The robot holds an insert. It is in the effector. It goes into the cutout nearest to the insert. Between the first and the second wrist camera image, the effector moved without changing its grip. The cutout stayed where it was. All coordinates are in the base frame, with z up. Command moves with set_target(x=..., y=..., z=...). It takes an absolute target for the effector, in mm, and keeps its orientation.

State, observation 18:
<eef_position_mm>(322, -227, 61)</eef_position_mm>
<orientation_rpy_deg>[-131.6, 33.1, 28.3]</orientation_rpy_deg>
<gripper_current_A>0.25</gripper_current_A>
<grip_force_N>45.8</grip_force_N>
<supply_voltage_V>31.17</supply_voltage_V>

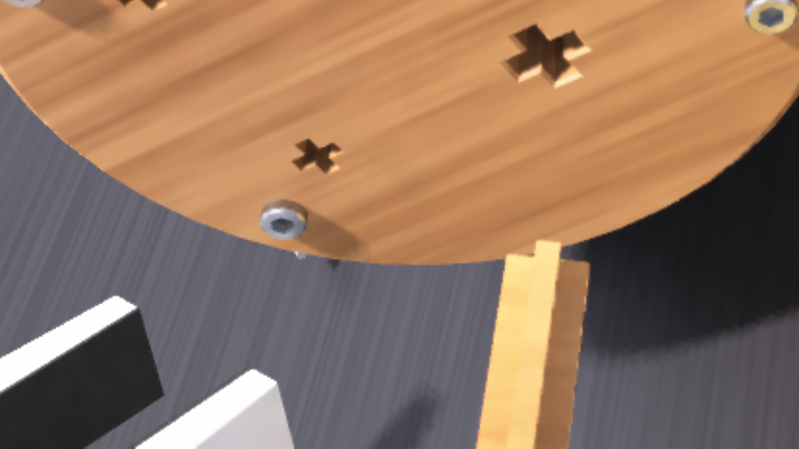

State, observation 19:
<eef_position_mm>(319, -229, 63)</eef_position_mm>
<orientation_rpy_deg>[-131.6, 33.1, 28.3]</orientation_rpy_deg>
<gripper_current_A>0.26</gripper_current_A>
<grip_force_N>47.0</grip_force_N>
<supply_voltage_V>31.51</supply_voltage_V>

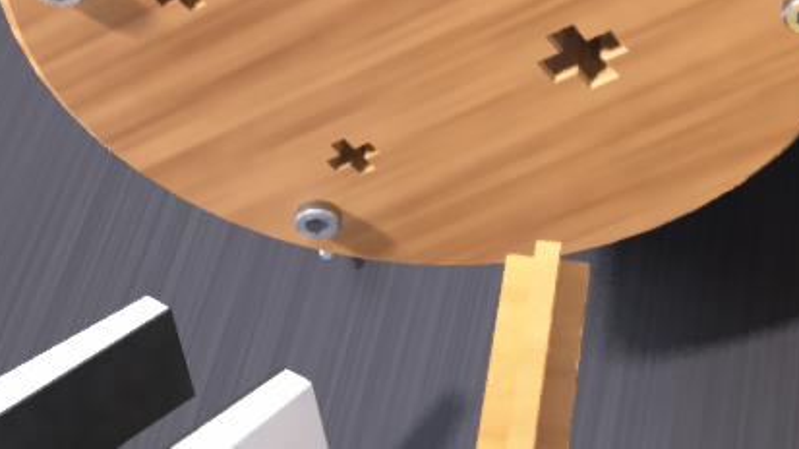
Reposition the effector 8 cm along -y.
set_target(x=319, y=-309, z=63)

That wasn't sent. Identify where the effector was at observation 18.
(322, -227, 61)

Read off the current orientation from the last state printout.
[-131.6, 33.1, 28.3]
